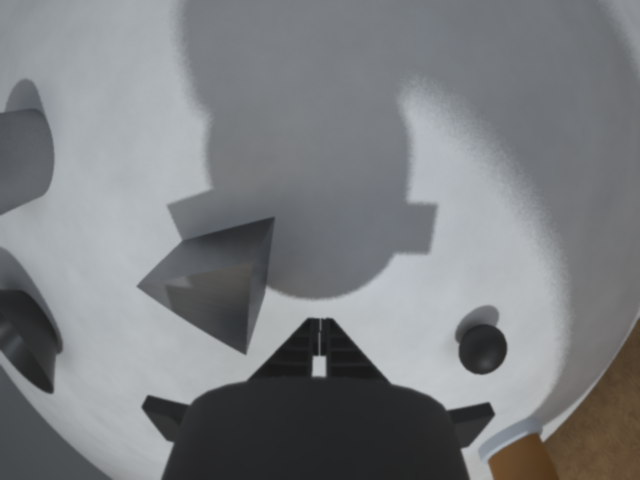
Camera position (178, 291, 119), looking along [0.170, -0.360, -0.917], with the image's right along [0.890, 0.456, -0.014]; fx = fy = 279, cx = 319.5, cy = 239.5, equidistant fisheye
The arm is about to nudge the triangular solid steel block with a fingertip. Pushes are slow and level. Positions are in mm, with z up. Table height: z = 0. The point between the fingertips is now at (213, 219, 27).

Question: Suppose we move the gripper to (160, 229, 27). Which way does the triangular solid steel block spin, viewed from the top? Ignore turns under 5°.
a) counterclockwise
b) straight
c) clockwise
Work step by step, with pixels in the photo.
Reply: The push goes from (320, 324) to (210, 255).
In the photo, it goes mostly left.
The center of mass is at (225, 275). Projected to the push's height, it's at (221, 280).
The push's line passes above the center of mass.
Pushing left, above the center of mass, turns it counterclockwise.
Answer: a

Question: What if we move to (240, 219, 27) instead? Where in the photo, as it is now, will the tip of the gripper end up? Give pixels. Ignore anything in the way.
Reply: (370, 343)

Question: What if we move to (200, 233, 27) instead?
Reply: (306, 289)

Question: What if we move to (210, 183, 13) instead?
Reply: (283, 349)

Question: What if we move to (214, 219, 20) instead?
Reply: (320, 315)

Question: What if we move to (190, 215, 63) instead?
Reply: (249, 376)

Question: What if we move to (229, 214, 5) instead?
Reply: (342, 313)
